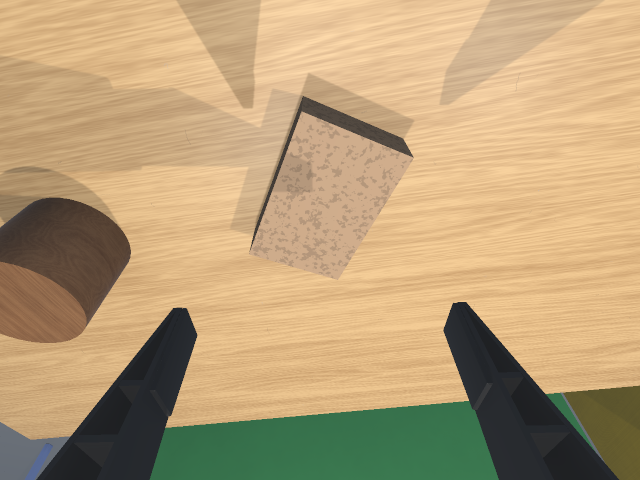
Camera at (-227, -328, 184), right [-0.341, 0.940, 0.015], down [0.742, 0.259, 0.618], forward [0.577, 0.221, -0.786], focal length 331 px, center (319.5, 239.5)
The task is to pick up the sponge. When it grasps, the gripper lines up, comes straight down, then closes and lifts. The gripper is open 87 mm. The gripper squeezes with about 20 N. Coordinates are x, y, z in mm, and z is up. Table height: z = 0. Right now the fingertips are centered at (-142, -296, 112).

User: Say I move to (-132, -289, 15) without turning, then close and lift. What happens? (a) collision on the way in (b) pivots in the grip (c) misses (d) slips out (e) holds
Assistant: e
